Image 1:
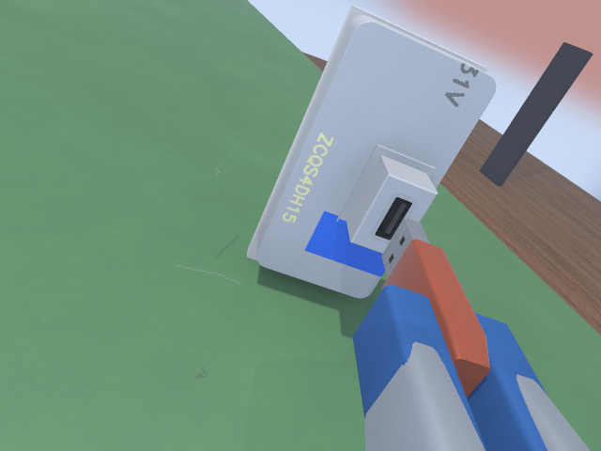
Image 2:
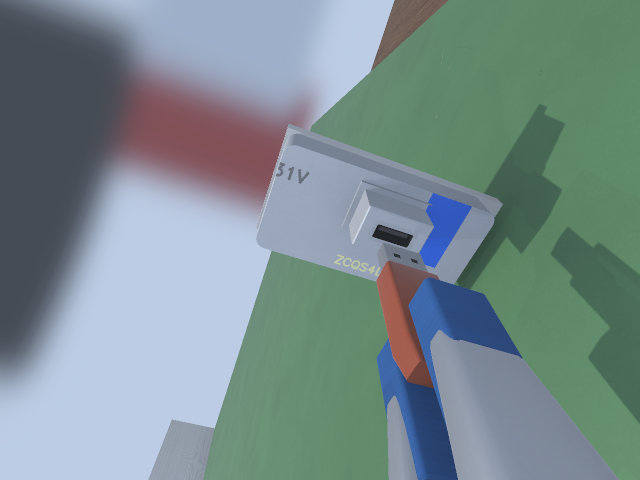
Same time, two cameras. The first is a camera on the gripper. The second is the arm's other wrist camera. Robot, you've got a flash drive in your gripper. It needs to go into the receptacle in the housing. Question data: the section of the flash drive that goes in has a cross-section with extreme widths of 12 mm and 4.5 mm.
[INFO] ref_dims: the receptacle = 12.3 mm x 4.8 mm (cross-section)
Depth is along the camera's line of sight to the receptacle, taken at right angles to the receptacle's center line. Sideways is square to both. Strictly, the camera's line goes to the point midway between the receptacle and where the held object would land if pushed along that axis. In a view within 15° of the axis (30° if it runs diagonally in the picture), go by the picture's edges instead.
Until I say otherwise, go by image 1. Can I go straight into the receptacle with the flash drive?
Yes. It's lined up and straight, so push it straight in.
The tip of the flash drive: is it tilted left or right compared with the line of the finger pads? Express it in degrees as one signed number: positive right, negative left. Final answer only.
0.0
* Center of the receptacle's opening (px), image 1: (393, 219)
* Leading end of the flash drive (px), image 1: (400, 239)
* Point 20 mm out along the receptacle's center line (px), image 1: (409, 262)
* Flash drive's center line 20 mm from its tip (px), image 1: (419, 291)
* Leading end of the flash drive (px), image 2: (398, 253)
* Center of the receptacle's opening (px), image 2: (392, 236)
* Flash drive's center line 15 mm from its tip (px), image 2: (409, 285)
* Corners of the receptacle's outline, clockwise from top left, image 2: (377, 223), (413, 235), (407, 247), (371, 236)
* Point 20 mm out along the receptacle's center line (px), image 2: (405, 272)
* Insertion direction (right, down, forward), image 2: [0.00, -0.50, 0.86]
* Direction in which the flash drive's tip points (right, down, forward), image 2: [-0.01, -0.50, 0.87]
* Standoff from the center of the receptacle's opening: 10.4 mm
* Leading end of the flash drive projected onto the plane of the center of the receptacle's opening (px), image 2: (392, 236)
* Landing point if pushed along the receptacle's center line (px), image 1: (393, 218)
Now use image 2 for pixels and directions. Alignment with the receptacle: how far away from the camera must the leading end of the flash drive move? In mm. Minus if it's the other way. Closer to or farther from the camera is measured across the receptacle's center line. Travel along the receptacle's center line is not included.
0.0
